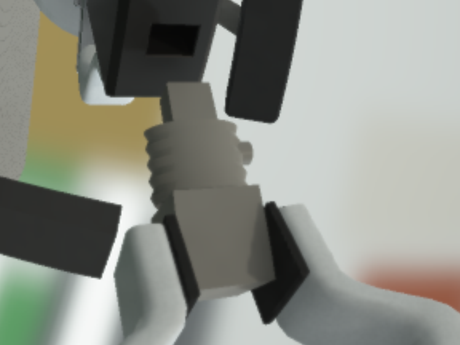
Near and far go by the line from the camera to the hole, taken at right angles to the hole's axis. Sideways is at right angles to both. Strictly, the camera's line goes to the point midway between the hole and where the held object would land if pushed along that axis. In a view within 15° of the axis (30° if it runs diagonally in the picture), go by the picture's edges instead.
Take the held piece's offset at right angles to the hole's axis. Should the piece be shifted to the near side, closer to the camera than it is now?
Yes
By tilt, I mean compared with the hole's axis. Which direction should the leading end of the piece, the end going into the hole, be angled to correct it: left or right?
left
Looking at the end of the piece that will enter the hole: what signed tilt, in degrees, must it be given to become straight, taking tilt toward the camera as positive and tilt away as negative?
-17°
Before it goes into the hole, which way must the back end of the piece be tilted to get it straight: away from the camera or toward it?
The back end must be tilted 17° toward the camera.
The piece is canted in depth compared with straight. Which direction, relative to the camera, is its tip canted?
Toward the camera
